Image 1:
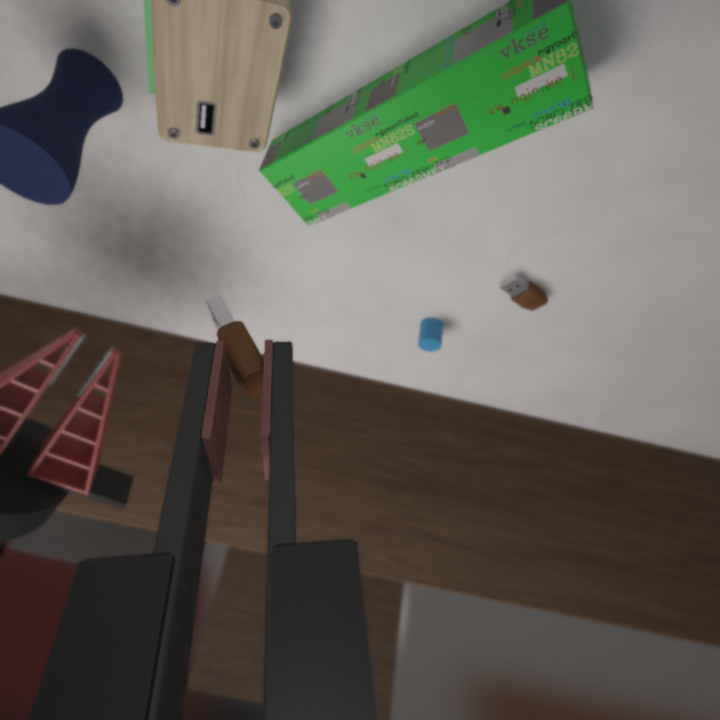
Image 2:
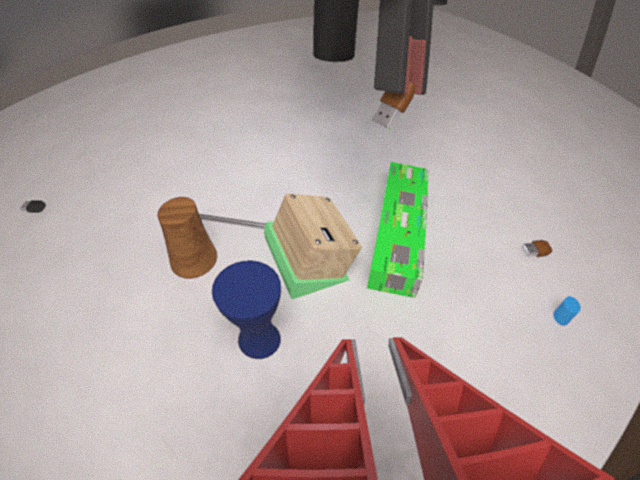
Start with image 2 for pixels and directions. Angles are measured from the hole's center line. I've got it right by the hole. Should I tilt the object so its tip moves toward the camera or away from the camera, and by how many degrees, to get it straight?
Tip away from the camera, 20°
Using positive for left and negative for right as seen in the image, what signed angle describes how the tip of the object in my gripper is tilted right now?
3°
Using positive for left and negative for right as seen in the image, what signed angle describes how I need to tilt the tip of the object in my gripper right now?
-3°
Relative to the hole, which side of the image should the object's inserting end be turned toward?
Right
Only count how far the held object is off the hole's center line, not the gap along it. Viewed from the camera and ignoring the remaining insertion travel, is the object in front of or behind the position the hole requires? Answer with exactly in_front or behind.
in_front
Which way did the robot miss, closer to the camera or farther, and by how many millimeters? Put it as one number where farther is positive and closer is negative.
-2.5 mm
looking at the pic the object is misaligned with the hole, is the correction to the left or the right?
to the right
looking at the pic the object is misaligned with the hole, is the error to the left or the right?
to the left
